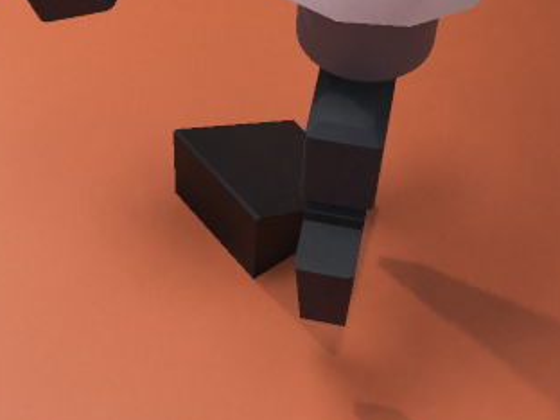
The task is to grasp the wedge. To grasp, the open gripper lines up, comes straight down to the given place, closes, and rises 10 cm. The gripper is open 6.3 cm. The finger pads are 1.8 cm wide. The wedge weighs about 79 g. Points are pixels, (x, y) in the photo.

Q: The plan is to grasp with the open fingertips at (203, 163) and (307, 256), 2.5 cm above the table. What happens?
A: A finger hits the wedge on the way in.
